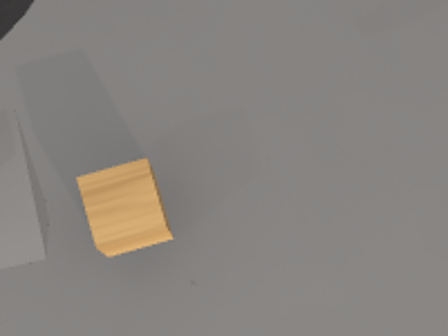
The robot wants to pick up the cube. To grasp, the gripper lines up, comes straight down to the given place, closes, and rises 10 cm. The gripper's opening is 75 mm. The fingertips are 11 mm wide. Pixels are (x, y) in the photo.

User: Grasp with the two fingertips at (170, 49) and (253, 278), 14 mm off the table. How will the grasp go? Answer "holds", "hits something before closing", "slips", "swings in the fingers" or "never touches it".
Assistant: never touches it
